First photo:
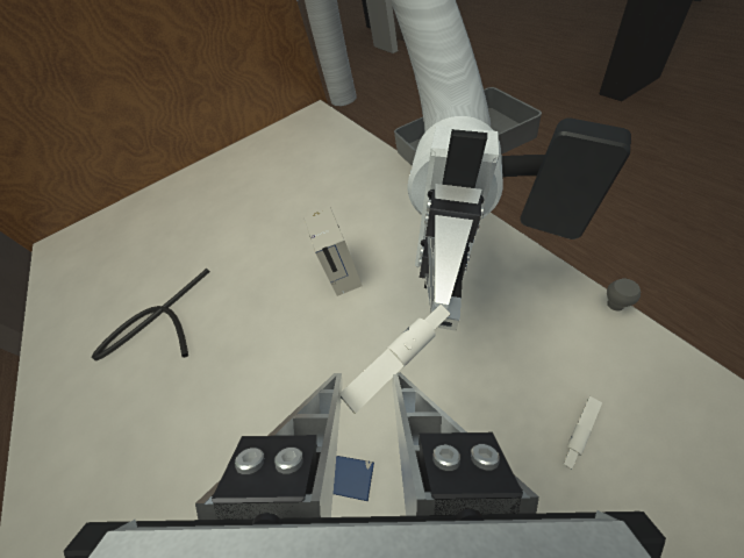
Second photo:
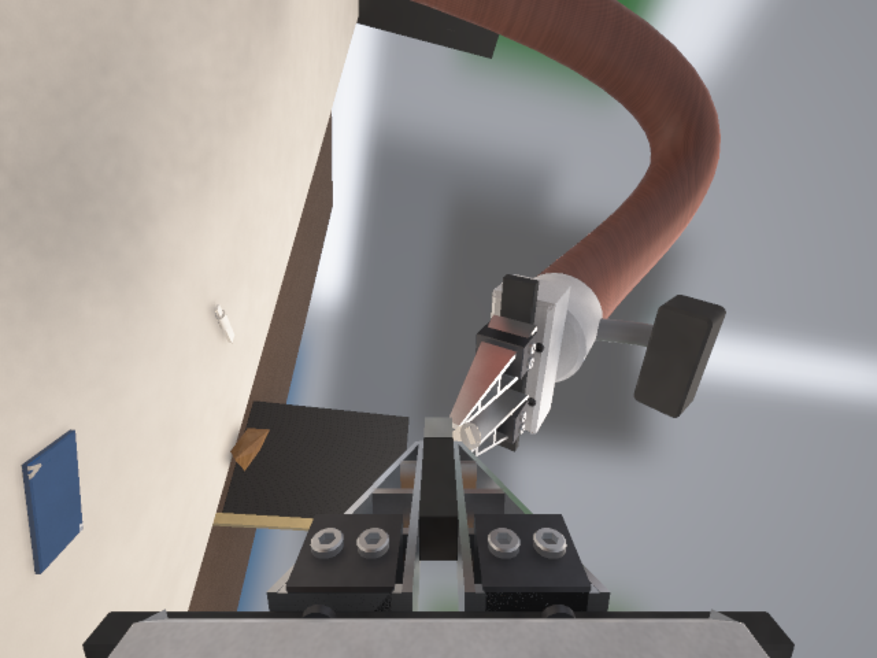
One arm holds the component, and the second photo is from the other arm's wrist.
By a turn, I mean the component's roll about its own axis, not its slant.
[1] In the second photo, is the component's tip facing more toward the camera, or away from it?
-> toward

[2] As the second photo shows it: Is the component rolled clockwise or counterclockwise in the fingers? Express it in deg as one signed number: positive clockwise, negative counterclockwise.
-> -16.7

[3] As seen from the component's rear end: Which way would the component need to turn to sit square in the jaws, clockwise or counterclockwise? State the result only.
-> counterclockwise

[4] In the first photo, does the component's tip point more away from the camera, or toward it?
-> away
